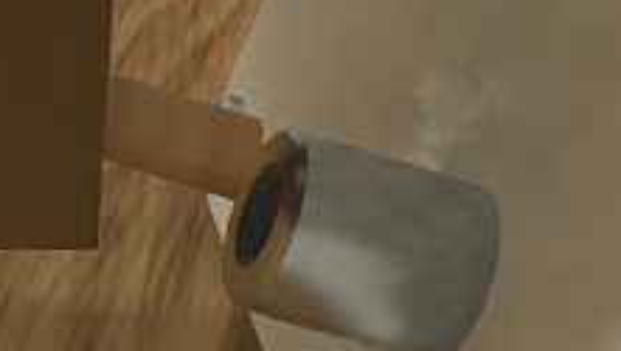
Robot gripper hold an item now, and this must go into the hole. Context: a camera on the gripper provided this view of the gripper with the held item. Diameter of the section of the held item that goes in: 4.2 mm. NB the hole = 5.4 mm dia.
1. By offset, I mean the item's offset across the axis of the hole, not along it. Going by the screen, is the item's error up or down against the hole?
The error is up on the screen.
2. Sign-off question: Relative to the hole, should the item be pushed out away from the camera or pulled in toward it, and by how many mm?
In toward the camera, 1.0 mm
